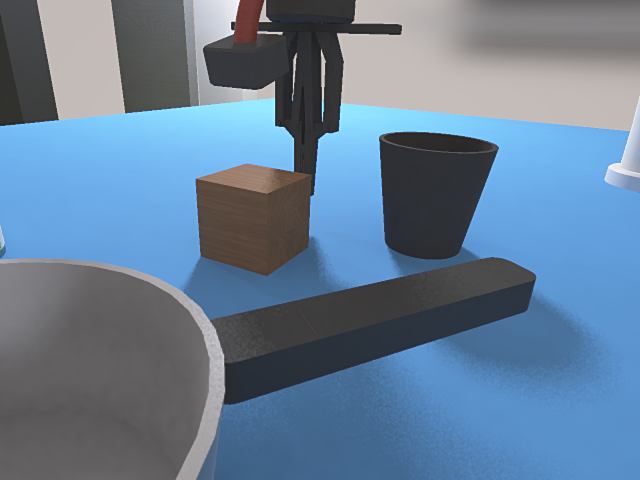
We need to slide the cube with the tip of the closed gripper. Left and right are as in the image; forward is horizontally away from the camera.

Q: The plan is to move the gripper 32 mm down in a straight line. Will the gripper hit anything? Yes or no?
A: Yes
